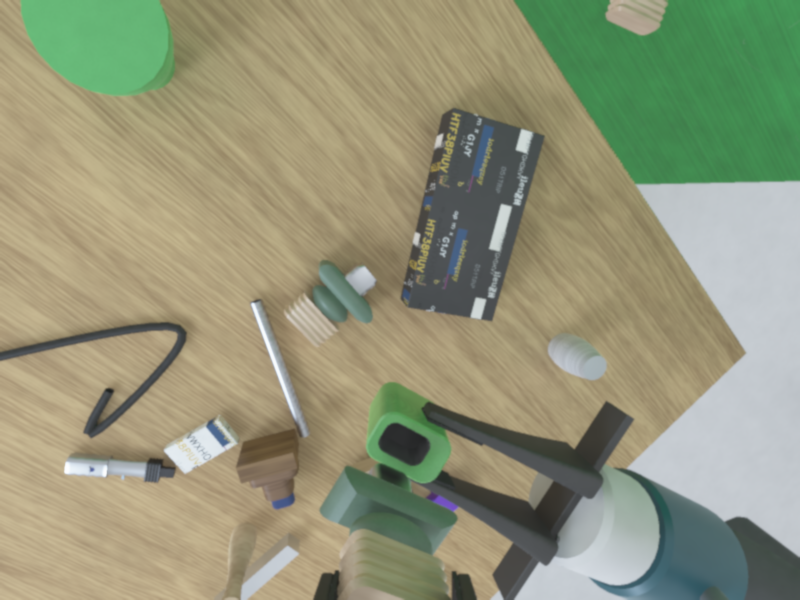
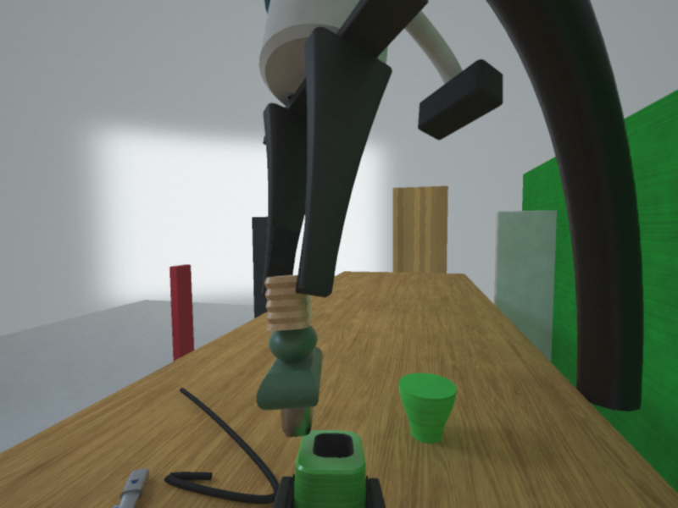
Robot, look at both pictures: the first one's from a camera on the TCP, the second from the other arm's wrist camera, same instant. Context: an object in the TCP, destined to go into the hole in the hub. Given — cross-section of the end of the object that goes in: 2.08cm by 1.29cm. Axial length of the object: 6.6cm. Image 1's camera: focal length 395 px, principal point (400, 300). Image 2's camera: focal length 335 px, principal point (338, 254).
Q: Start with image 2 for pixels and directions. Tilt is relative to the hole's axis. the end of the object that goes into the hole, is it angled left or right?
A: right
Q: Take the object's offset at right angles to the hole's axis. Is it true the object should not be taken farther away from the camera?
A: Yes
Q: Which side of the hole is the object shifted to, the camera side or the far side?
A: The far side, 2 mm.
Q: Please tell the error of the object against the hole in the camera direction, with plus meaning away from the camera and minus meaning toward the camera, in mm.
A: +2 mm
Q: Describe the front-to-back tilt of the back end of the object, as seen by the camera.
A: Leaning toward the camera
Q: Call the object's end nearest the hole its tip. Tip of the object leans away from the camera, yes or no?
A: Yes
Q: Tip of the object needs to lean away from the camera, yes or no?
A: No
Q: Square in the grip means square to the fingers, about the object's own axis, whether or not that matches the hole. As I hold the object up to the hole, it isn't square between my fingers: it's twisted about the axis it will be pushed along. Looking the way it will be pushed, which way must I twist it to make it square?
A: Counterclockwise
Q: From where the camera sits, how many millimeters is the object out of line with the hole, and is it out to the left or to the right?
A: 15 mm, to the left
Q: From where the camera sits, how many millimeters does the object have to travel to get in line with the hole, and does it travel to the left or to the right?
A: 15 mm, to the right
